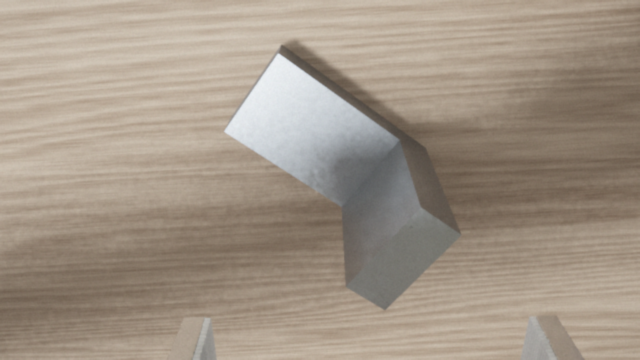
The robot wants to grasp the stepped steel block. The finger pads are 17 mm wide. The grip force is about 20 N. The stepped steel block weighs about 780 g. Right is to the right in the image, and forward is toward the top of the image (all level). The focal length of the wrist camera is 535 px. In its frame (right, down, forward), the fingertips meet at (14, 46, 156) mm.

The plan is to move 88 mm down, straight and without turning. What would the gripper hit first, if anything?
Nothing

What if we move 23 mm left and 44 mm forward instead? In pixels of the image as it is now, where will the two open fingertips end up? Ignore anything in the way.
(108, 208) and (462, 205)

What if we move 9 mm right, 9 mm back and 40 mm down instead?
(261, 280) and (508, 279)

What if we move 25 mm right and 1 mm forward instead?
(299, 338) and (611, 337)

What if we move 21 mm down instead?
(226, 294) and (503, 292)

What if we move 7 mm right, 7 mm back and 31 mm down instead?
(253, 292) and (512, 290)
